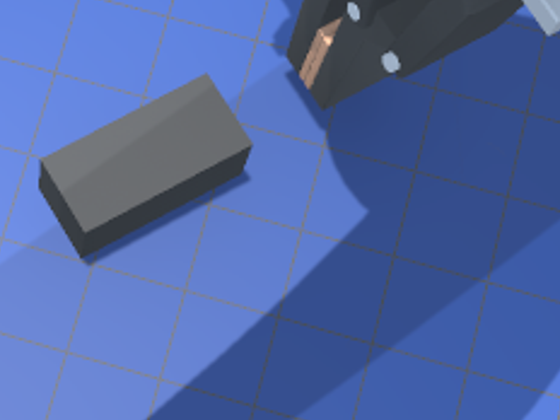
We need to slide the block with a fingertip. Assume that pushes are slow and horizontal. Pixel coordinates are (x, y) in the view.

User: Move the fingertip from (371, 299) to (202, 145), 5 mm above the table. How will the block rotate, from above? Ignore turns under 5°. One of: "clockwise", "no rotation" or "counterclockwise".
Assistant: counterclockwise
